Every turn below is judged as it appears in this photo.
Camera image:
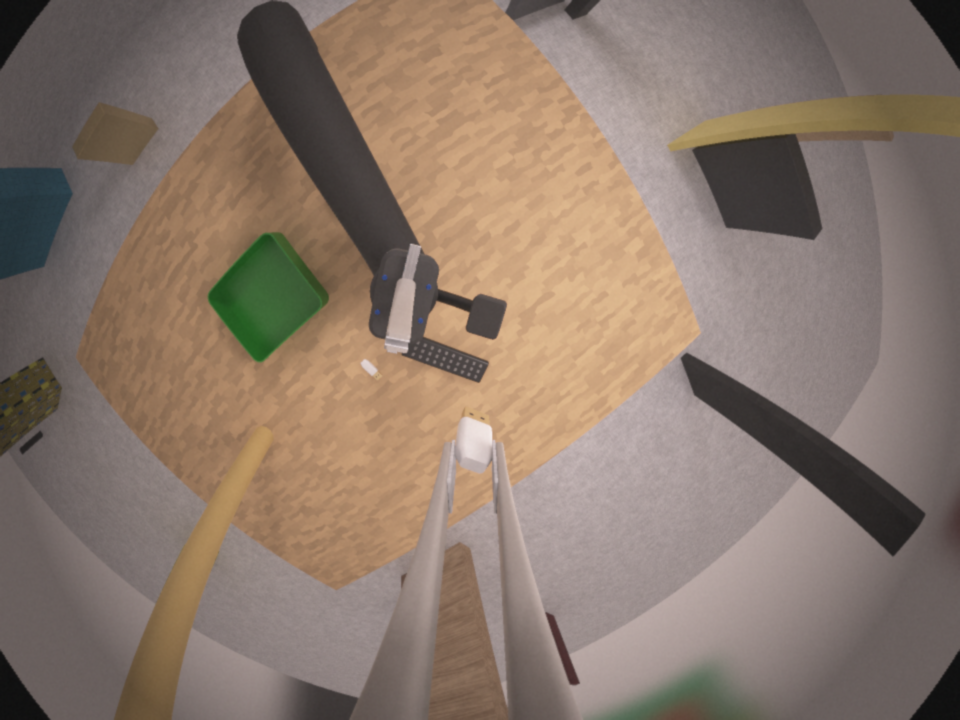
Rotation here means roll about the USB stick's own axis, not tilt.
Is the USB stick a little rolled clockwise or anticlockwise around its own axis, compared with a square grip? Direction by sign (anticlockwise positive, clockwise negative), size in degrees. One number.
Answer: -24
